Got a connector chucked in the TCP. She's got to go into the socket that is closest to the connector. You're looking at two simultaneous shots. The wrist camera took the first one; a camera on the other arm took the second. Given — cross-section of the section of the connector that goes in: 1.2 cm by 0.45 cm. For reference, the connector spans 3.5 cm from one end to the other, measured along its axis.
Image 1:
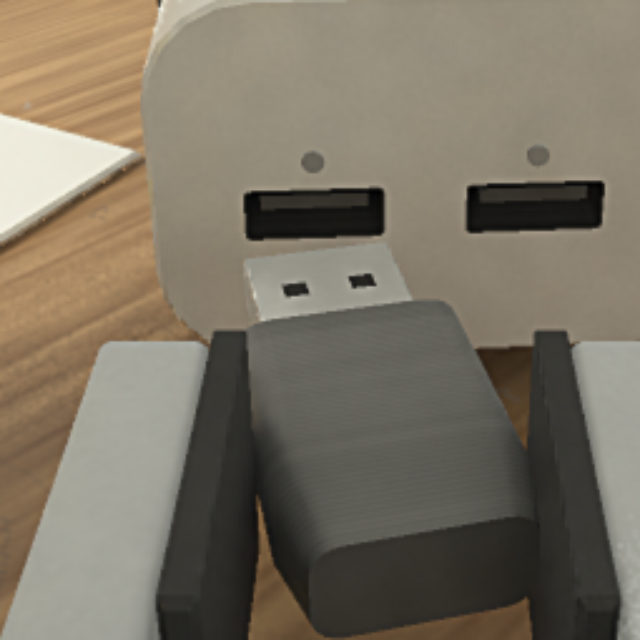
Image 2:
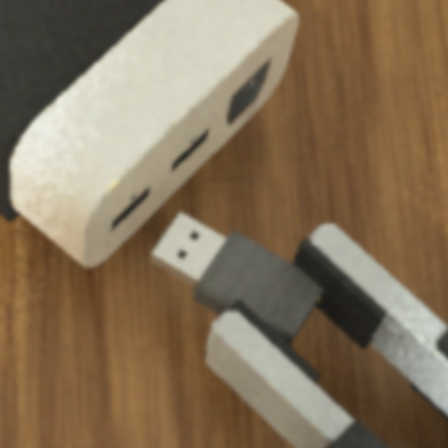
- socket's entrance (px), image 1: (314, 214)
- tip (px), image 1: (316, 272)
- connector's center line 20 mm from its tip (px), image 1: (369, 420)
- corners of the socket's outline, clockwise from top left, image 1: (242, 191), (384, 187), (384, 236), (245, 240)
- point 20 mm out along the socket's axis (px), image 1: (318, 343)
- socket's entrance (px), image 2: (130, 208)
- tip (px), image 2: (164, 236)
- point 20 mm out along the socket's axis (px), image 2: (199, 265)
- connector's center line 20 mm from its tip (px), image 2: (244, 282)
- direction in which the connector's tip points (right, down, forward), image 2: [-0.85, -0.51, 0.15]
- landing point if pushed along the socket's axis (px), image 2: (130, 208)
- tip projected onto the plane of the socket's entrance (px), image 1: (314, 213)
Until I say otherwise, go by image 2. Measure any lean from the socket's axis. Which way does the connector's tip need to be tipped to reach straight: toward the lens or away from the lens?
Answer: Away from the lens, by 4°.
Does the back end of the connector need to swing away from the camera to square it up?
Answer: No
